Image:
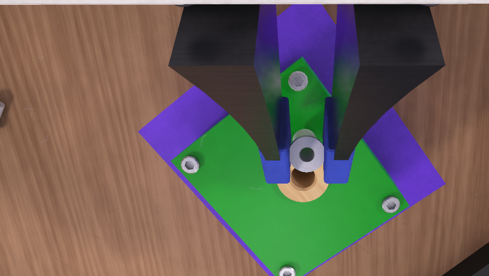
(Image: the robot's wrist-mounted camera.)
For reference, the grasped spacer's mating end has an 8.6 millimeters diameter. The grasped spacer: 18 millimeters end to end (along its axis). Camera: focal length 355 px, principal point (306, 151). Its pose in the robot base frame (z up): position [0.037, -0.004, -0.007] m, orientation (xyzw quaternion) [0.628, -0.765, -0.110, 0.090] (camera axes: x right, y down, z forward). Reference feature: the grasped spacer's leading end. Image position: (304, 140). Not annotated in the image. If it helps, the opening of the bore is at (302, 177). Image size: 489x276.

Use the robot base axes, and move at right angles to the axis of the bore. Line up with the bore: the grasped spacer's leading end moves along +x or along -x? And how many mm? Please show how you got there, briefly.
Move right ≈ -0.2 mm, along [-0.22, -0.98, 0.00]
Move farther from the camera ≈ 14.8 mm, along [-0.98, 0.22, 0.00]
x: -0.2 × -0.22 + 14.8 × -0.98 = -14.5 mm
Answer: 14.5 mm -x

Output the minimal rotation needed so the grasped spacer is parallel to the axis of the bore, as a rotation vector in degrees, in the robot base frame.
[-3, 0, 0]

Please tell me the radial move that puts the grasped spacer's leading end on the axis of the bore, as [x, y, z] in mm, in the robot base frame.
[-14.4, 3.5, 0.0]

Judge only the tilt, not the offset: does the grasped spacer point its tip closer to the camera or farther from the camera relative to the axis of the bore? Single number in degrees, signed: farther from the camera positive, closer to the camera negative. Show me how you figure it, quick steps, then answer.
Tip at (304, 140)
10 mm back along its center line: (305, 147)
If it were straight, that would be at (304, 148)
The difference has a component of 0.2 px closer to the camera
At about 2.89 px/mm, that's 0.2 / 2.89 = 0.1 mm
Its rear end leans asin(0.1 / 10) = 1° that way, so its tip points farther from the camera
Answer: 1

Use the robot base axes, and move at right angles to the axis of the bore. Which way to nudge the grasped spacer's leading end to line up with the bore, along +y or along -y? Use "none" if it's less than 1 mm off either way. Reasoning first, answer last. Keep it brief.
Move right ≈ -0.2 mm, along [-0.22, -0.98, 0.00]
Move farther from the camera ≈ 14.8 mm, along [-0.98, 0.22, 0.00]
y: -0.2 × -0.98 + 14.8 × 0.22 = 3.5 mm
Answer: +y

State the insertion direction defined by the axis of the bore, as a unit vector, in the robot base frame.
[0.00, 0.00, -1.00]

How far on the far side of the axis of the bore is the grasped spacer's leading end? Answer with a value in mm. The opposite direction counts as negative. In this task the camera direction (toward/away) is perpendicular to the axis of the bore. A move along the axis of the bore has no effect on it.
-14.8

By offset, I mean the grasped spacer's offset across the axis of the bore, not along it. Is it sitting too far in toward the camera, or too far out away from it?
Too far in toward the camera

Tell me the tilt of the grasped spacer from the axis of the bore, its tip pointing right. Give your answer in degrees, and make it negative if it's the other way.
-3

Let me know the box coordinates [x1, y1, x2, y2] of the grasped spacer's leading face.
[292, 128, 316, 151]

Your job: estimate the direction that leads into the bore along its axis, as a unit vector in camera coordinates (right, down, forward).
[0.00, -0.28, 0.96]

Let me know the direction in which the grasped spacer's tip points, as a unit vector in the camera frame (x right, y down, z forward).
[-0.05, -0.28, 0.96]

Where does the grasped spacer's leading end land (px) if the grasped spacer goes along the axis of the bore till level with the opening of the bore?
(304, 139)
